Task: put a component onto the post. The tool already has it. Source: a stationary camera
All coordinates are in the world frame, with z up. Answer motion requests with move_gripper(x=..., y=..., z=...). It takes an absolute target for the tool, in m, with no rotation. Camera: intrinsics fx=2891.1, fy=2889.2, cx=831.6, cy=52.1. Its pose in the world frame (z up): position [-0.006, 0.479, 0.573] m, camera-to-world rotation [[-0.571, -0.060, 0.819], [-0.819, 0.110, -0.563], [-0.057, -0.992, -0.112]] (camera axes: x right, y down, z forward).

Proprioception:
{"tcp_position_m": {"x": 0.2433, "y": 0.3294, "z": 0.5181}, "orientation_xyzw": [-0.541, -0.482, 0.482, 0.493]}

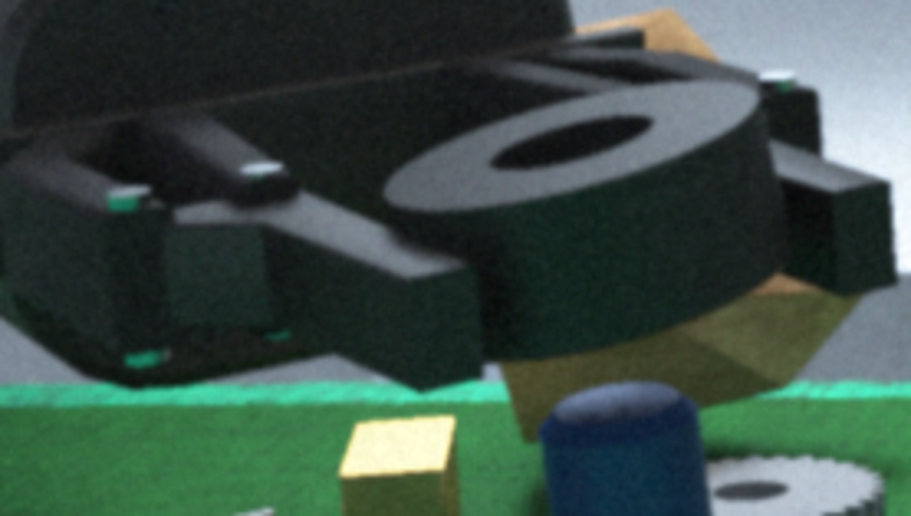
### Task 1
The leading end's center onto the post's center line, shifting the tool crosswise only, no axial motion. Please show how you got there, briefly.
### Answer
Now at {"x": 0.2433, "y": 0.3294, "z": 0.5181}
Move by {"x": 0.0007, "y": 0.0009, "z": -0.0001}
x: 0.2433 + 0.0007 = 0.2440
y: 0.3294 + 0.0009 = 0.3303
z: 0.5181 - 0.0001 = 0.5180
So: move_gripper(x=0.2440, y=0.3303, z=0.5180)
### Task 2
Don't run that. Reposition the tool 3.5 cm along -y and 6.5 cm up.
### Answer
move_gripper(x=0.2433, y=0.2944, z=0.5831)
